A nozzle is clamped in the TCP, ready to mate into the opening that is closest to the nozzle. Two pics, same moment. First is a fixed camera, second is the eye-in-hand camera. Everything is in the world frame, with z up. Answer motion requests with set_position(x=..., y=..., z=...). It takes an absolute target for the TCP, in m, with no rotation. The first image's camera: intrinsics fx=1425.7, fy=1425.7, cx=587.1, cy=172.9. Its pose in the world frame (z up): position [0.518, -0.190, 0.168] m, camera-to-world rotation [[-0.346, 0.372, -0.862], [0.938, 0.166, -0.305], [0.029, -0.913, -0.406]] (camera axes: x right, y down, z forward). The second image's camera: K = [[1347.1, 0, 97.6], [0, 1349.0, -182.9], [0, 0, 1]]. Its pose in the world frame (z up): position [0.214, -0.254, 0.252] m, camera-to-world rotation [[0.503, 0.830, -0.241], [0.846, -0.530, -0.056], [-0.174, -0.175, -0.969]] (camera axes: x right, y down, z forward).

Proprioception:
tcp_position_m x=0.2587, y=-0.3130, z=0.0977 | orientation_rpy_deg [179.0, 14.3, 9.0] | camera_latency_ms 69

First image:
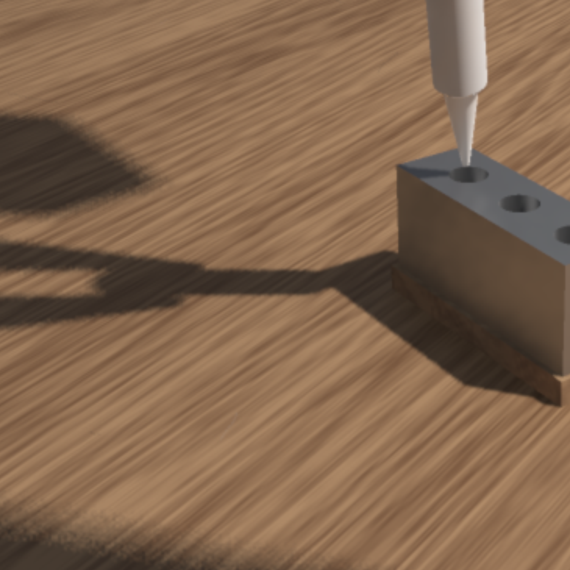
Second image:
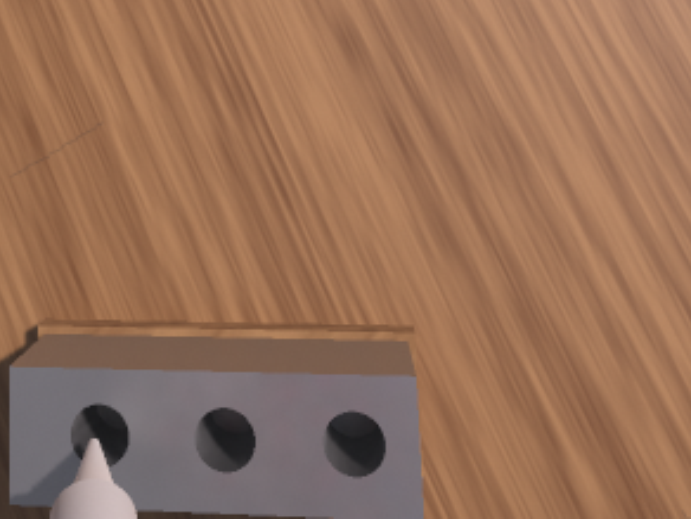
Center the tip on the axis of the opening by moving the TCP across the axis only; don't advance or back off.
set_position(x=0.2585, y=-0.3124, z=0.0977)
